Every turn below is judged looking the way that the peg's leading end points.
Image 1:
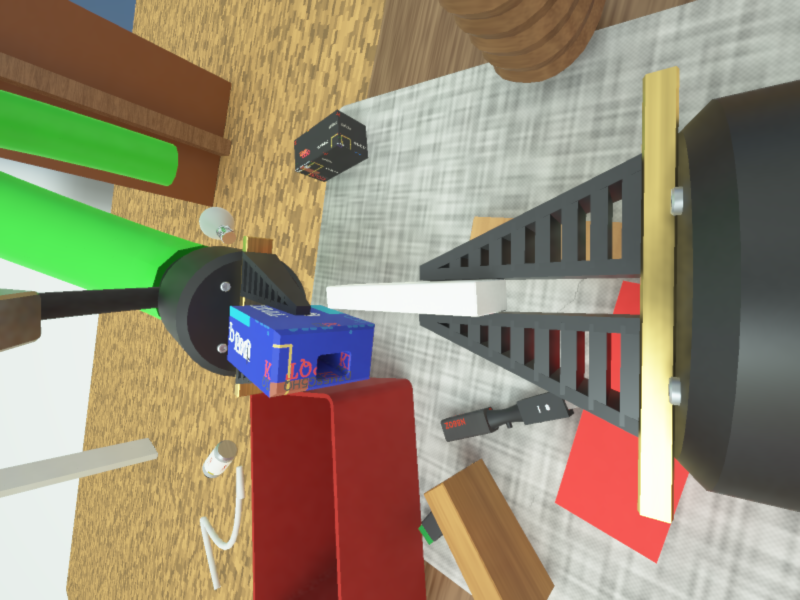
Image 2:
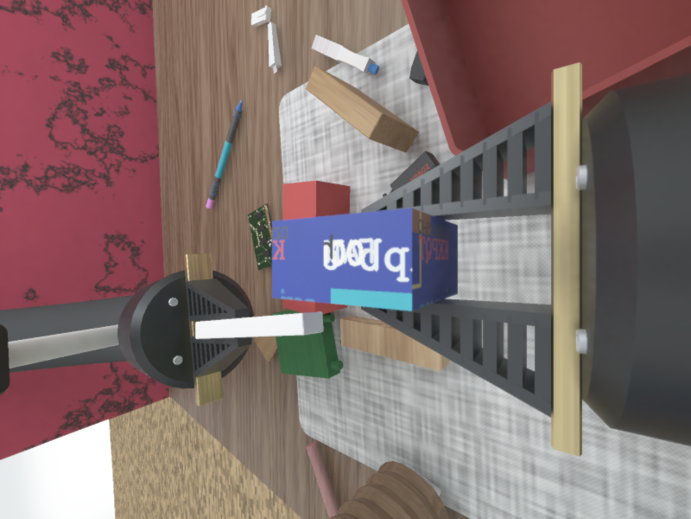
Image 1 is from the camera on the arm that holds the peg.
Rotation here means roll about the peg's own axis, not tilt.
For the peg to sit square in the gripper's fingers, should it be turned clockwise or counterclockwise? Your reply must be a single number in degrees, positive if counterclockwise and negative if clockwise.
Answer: -5

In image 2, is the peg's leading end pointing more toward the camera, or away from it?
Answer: Toward
